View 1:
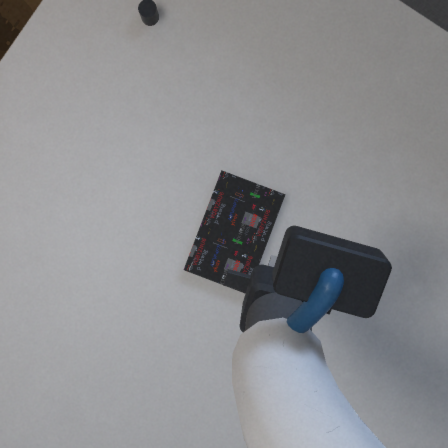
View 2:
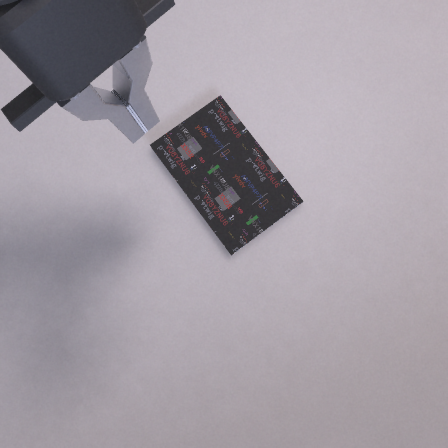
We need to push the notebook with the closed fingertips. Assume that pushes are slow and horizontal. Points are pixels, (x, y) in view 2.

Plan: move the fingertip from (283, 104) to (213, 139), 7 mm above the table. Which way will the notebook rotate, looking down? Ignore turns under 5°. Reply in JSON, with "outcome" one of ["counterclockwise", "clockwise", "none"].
{"outcome": "counterclockwise"}
